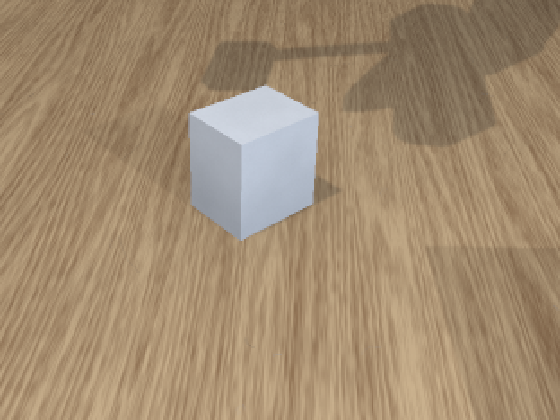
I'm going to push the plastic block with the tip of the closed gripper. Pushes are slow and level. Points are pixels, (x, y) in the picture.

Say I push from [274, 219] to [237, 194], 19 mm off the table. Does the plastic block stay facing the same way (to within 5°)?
No
